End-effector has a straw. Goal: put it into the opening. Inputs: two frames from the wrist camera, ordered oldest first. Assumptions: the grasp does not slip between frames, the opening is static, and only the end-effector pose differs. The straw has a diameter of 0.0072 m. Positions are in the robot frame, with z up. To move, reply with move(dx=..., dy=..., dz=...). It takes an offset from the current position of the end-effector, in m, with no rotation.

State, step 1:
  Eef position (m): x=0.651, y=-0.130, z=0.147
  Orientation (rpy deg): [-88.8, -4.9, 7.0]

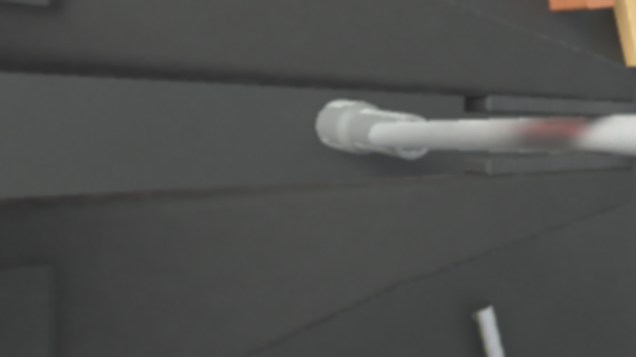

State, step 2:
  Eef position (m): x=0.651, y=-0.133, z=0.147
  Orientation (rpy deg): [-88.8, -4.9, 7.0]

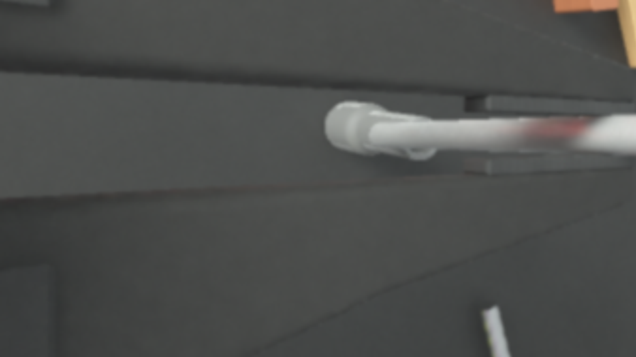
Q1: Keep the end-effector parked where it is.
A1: move(dx=0.000, dy=0.000, dz=0.000)
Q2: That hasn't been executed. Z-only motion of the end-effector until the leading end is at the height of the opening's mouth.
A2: move(dx=0.000, dy=0.000, dz=0.000)
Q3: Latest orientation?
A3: [-88.8, -4.9, 7.0]
